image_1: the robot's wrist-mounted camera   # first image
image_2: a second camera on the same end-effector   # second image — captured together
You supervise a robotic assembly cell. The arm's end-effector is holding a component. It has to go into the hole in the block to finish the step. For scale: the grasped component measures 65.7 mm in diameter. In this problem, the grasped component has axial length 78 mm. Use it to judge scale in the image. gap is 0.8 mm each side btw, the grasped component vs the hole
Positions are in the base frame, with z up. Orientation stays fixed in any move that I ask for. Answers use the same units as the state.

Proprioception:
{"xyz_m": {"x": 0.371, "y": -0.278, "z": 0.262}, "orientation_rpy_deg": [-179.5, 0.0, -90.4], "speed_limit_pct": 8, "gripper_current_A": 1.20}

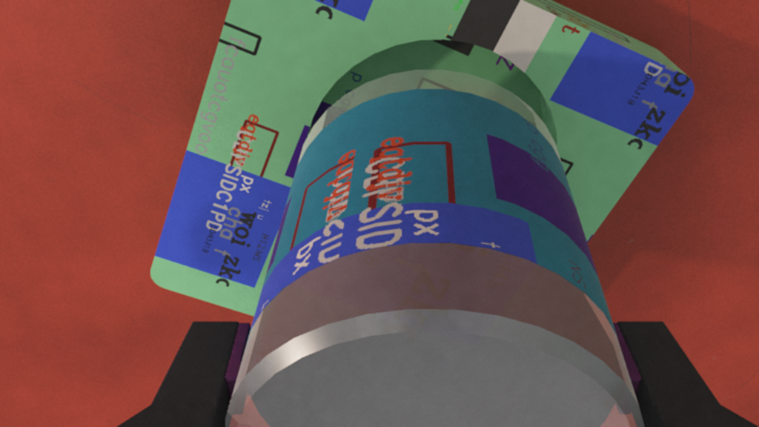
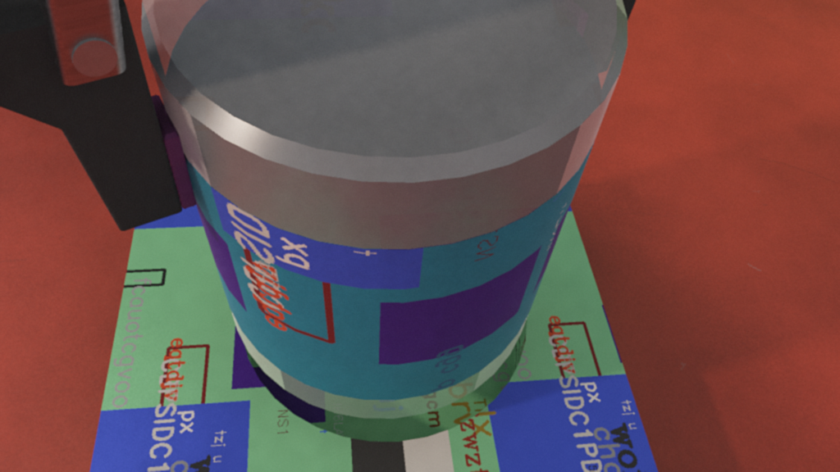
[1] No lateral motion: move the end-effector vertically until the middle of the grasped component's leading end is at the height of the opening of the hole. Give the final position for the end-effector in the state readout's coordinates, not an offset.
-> {"x": 0.371, "y": -0.278, "z": 0.250}
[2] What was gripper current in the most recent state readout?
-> 1.20 A
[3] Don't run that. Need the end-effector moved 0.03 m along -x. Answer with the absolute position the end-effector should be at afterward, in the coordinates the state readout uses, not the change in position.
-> {"x": 0.341, "y": -0.278, "z": 0.262}
